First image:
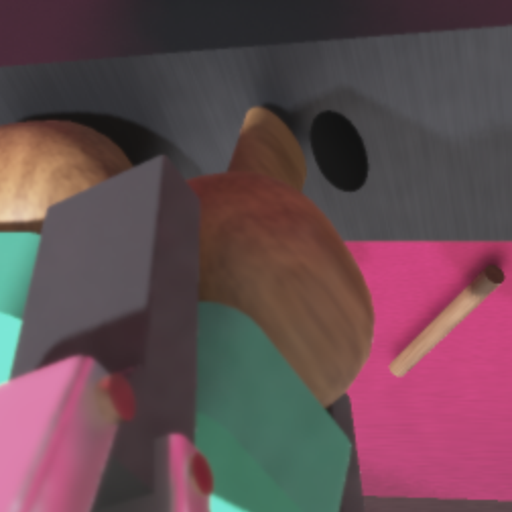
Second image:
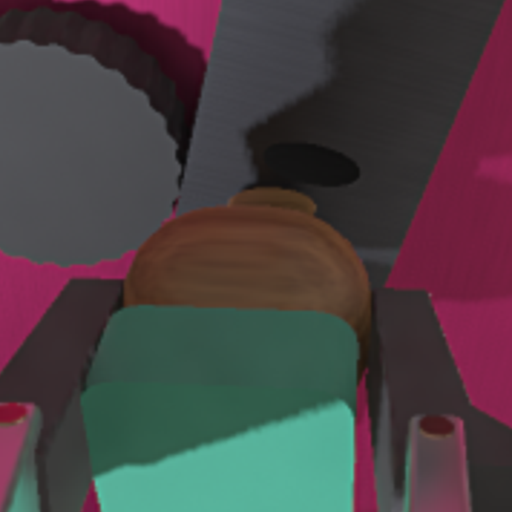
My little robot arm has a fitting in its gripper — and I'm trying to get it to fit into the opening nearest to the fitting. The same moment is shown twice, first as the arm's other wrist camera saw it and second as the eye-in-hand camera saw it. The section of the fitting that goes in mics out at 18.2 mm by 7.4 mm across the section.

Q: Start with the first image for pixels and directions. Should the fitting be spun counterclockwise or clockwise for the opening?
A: Clockwise

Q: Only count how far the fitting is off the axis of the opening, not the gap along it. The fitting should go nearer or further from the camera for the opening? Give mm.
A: Further, 2.0 mm.

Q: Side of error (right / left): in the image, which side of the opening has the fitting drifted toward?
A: Left

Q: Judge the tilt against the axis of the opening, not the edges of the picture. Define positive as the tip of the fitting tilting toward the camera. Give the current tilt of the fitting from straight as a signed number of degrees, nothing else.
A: -3.8

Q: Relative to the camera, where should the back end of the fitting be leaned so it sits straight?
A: Away from the camera

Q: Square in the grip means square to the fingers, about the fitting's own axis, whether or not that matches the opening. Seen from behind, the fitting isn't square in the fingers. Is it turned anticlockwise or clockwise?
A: anticlockwise

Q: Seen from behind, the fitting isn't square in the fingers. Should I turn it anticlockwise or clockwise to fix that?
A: clockwise

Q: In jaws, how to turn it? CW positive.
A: +2.7°
